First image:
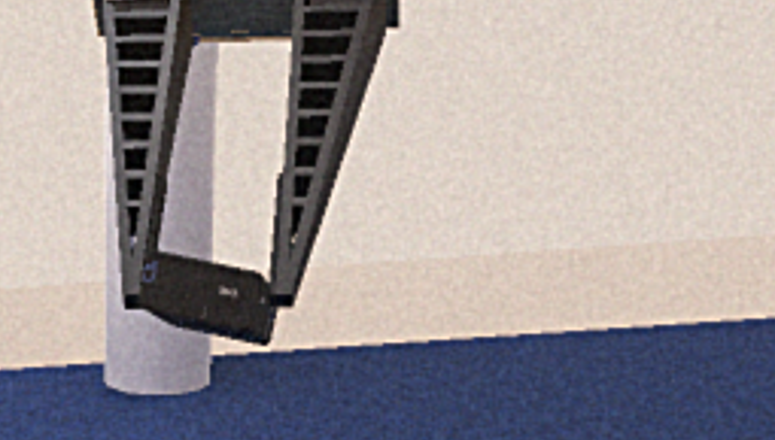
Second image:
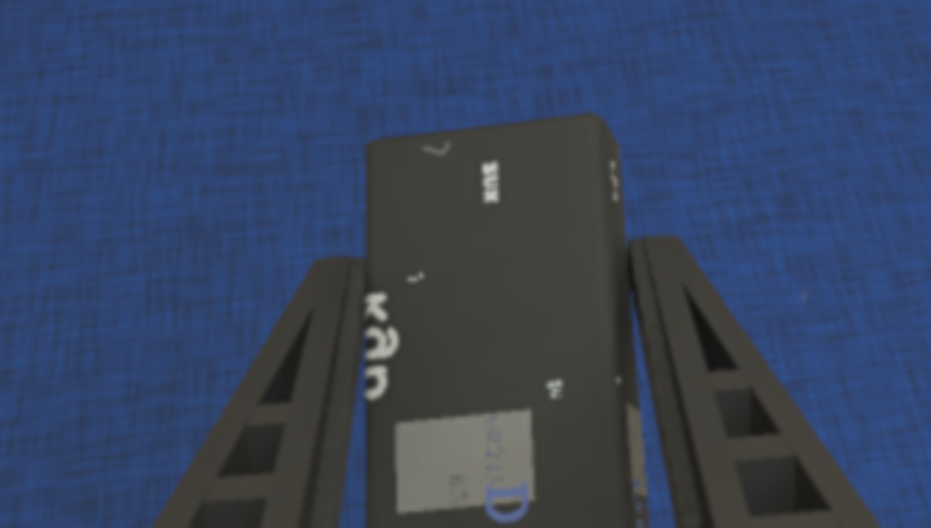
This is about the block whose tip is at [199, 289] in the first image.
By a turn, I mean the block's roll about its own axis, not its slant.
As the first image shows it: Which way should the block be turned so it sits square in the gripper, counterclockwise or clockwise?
Counterclockwise

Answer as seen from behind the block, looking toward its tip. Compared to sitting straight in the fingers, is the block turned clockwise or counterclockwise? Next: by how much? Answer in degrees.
Counterclockwise, 12 deg

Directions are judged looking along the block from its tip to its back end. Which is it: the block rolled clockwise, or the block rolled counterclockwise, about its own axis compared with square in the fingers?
Clockwise

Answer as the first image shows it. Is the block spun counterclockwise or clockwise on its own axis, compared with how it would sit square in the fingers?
Clockwise
